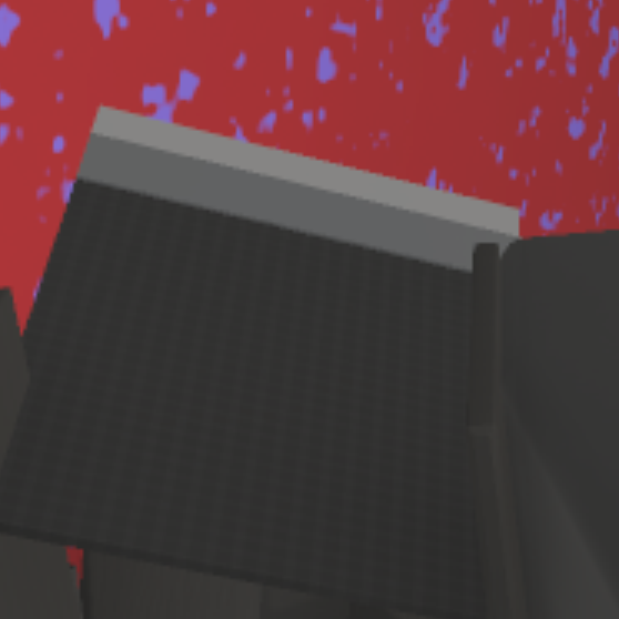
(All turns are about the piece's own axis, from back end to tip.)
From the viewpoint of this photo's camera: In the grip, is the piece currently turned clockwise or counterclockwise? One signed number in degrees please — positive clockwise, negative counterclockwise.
21.5
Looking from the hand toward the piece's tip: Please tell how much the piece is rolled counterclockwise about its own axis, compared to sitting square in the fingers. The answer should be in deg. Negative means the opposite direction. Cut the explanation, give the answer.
-21.5
